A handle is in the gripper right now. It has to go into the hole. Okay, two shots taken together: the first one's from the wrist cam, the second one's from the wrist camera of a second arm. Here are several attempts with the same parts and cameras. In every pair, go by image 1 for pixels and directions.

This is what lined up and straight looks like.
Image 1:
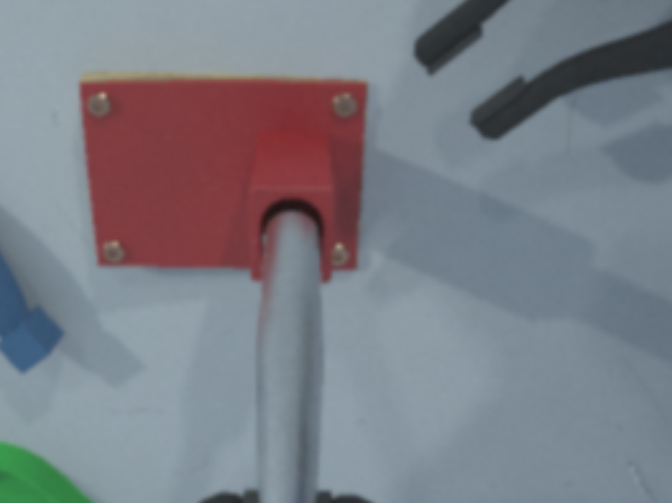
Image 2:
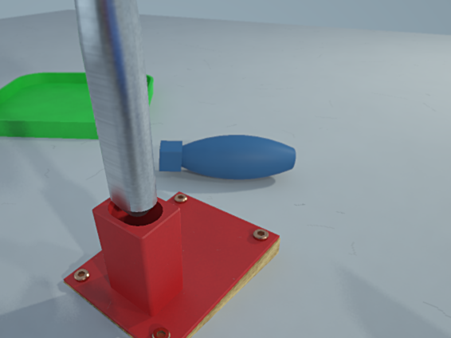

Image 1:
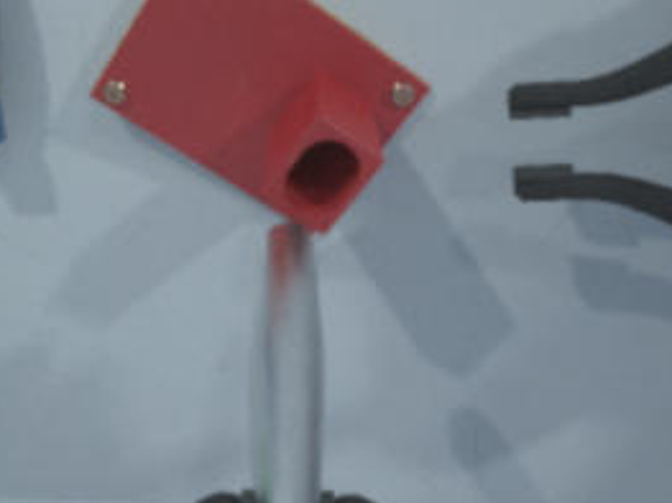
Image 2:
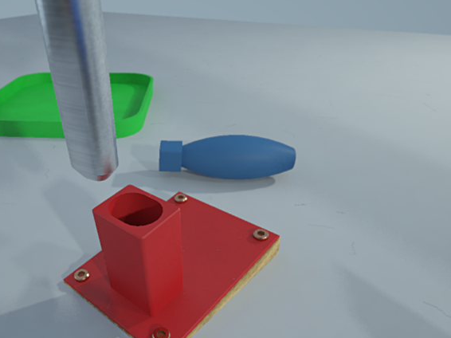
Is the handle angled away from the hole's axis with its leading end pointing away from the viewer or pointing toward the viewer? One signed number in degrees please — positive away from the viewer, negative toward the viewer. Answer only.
+4
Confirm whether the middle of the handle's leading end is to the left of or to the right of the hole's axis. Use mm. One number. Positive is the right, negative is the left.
-7.6
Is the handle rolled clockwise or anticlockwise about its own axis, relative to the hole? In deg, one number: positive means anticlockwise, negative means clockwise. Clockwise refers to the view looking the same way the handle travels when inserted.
+16
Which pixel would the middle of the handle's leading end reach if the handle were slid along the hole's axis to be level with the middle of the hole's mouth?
(285, 231)
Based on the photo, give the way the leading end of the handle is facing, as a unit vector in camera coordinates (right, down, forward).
[-0.02, -0.45, 0.89]

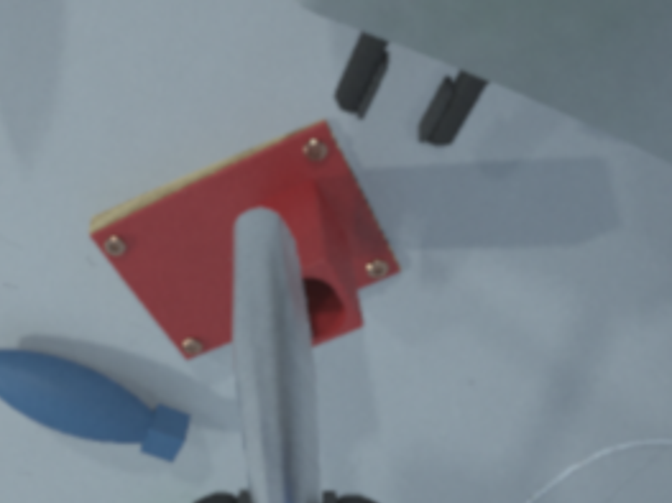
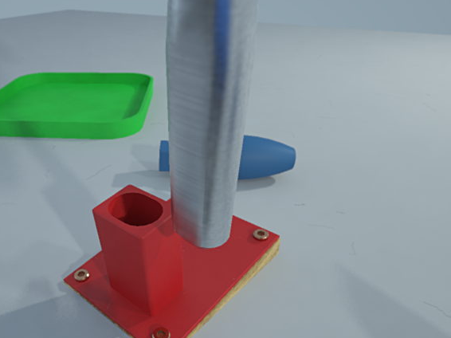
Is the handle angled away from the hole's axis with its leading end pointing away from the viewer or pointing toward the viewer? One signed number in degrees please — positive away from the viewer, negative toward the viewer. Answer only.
+5
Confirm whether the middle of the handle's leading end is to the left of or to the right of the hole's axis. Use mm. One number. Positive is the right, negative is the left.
-9.1
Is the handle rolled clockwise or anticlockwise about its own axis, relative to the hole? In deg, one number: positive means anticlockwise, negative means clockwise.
0
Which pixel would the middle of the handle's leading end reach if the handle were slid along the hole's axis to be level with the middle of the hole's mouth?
(264, 227)
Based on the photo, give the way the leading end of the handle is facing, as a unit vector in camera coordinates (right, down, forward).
[-0.07, -0.49, 0.87]
